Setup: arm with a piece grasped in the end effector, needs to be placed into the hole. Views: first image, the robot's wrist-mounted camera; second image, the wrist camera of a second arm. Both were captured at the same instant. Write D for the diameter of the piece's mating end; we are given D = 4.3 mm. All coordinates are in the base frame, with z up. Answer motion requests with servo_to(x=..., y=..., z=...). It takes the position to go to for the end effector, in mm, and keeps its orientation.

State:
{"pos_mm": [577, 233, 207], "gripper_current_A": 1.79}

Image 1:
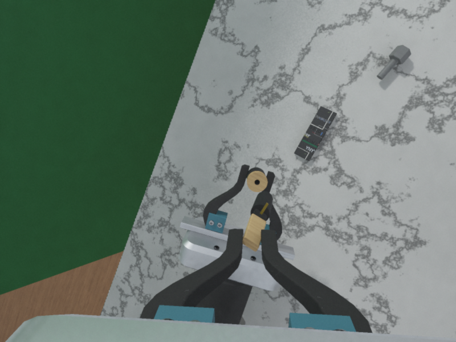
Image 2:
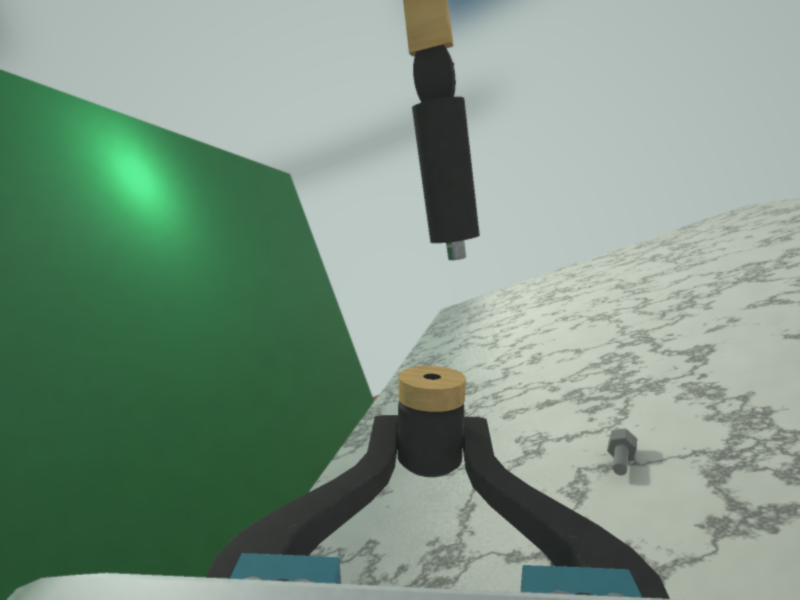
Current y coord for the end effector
233
